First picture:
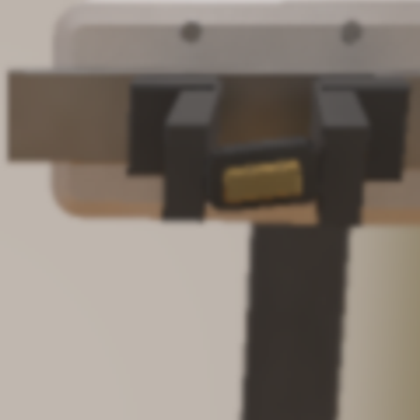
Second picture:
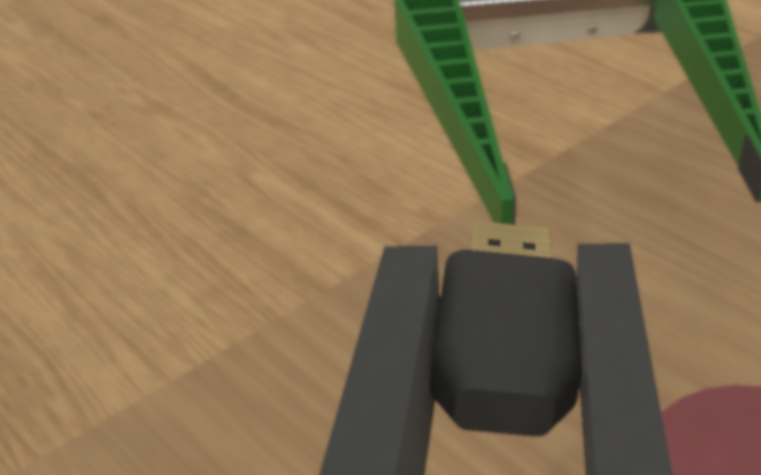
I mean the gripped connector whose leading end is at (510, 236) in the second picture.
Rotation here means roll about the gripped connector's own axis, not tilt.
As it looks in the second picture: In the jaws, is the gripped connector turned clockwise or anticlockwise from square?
Clockwise
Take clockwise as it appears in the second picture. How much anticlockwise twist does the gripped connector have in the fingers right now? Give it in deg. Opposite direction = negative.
-8
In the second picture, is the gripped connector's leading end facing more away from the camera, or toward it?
Away
